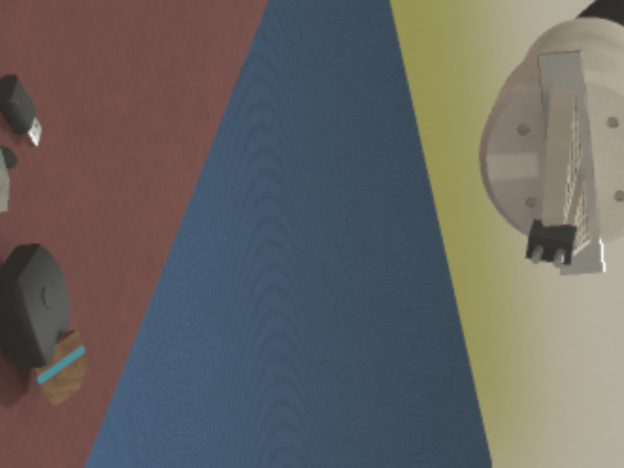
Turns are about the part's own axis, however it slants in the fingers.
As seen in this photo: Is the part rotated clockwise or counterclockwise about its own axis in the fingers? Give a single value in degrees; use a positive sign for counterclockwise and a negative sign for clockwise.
-14
